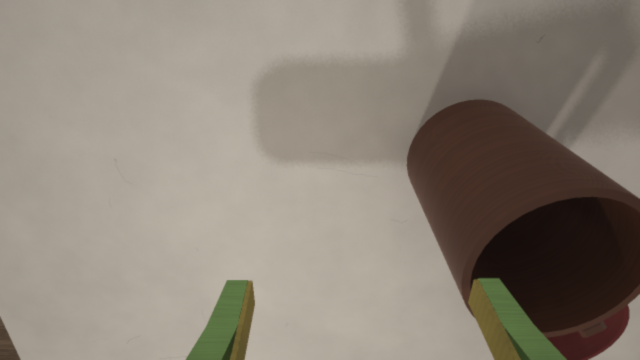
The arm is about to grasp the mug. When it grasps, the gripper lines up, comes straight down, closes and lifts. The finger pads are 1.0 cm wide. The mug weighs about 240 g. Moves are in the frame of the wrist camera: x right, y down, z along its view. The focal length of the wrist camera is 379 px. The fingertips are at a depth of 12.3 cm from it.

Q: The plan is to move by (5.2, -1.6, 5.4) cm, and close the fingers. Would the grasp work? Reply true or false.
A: true

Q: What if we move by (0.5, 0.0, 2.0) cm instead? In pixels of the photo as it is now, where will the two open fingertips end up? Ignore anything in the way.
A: (277, 276) and (463, 274)

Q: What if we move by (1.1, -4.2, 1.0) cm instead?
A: (289, 162) and (489, 161)
